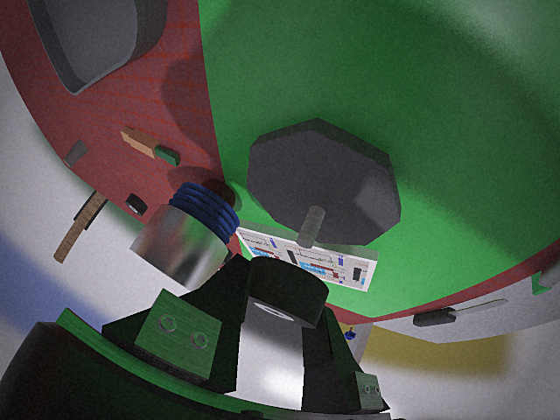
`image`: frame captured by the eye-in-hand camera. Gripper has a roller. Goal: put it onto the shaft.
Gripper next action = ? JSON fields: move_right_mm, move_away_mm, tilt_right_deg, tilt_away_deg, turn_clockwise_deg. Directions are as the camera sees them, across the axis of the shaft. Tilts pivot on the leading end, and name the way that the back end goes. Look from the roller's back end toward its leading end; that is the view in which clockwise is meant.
{"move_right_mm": 0.0, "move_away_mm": 0.0, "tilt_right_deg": 0, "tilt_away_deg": 0, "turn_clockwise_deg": 0}

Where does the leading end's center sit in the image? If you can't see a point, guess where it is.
[289, 277]

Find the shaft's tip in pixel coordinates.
[303, 243]

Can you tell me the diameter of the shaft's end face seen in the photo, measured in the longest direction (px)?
18

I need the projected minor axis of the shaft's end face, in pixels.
8

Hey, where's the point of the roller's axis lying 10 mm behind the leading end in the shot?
[280, 296]

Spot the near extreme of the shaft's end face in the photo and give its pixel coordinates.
[305, 240]

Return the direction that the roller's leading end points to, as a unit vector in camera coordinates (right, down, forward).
[0.40, -0.77, 0.49]

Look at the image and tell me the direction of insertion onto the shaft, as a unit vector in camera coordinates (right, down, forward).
[0.40, -0.77, 0.49]

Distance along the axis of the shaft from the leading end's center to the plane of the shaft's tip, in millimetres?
18.1 mm

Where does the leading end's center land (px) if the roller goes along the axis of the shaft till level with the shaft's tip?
[303, 243]

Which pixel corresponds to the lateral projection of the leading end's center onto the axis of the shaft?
[289, 277]
